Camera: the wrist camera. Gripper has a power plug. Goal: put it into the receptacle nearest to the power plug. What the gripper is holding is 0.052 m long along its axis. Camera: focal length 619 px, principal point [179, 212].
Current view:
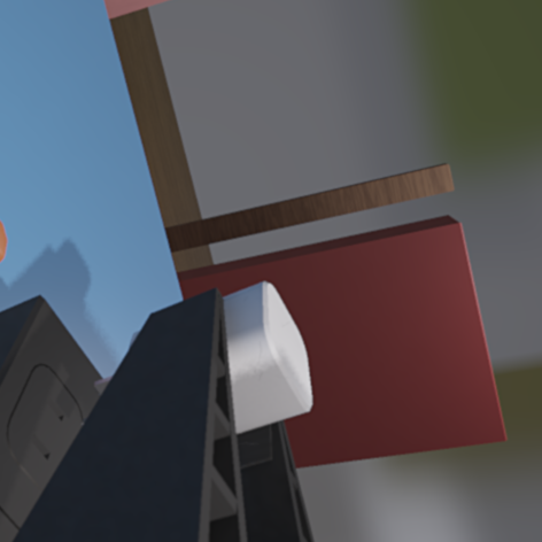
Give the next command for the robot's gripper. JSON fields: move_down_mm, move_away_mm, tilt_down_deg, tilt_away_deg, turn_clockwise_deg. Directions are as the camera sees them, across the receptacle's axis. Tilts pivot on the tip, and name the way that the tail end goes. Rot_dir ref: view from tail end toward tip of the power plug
{"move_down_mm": 0.0, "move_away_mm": -0.3, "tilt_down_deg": 0, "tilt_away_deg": 0, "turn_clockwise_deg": 0}
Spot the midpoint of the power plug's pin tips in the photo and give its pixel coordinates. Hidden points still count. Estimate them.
[94, 411]
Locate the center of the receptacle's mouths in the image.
[48, 427]
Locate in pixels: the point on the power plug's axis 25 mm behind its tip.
[182, 380]
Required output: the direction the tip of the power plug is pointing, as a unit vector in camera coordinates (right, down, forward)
[-0.87, 0.39, 0.30]
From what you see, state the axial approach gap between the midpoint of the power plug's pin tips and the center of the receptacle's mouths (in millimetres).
13.7
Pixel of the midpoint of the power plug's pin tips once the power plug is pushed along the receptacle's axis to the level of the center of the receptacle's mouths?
[49, 426]
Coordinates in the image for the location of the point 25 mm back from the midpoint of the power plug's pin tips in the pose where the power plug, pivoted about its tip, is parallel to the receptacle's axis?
[182, 380]
